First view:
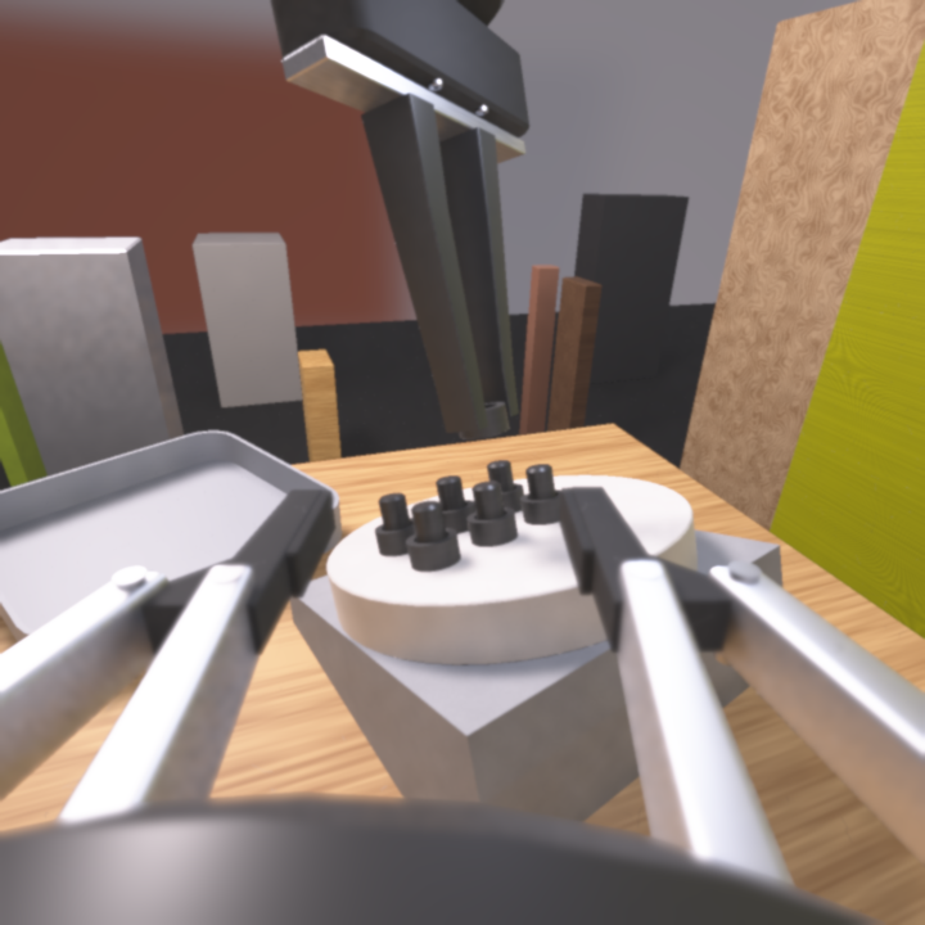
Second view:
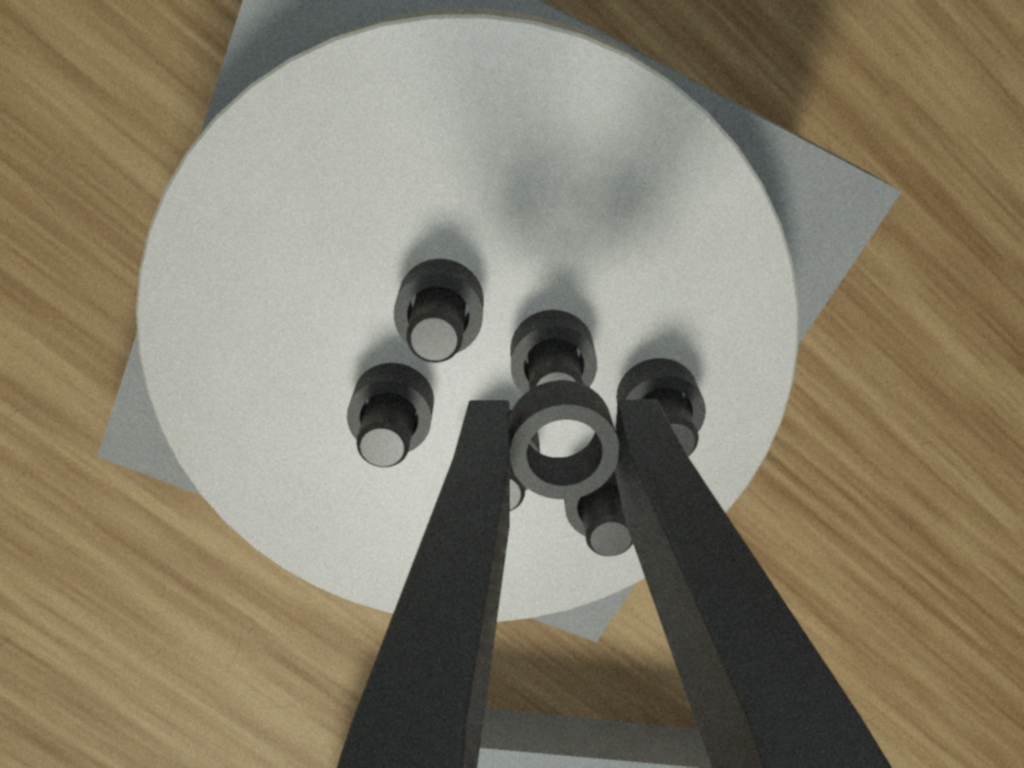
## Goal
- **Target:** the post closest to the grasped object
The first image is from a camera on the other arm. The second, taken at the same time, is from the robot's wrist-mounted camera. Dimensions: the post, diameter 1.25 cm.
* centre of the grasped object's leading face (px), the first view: [484, 433]
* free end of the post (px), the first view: [485, 483]
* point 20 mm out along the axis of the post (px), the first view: [477, 438]
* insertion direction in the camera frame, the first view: [0.17, 0.97, 0.19]
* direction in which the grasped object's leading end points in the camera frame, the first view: [0.18, 0.96, 0.21]
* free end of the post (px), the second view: [557, 392]
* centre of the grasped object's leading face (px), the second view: [559, 426]
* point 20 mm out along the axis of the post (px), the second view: [562, 436]
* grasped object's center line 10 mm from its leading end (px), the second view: [564, 451]
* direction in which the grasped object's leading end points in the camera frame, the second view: [-0.04, -0.44, 0.90]
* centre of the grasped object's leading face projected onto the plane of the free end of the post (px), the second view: [554, 379]
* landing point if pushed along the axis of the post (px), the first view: [493, 483]
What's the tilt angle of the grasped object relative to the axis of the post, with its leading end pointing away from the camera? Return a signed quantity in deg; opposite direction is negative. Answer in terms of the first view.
+1.5
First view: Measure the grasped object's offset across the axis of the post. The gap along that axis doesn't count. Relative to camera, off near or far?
Near
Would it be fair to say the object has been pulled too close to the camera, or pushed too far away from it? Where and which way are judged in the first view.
pulled
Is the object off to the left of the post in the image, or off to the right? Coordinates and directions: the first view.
It's off to the right.
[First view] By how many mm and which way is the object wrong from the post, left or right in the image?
3 mm right
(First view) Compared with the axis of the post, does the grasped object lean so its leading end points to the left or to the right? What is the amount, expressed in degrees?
right, 0.8°
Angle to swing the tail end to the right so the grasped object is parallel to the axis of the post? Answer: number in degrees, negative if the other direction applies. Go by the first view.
+0.8
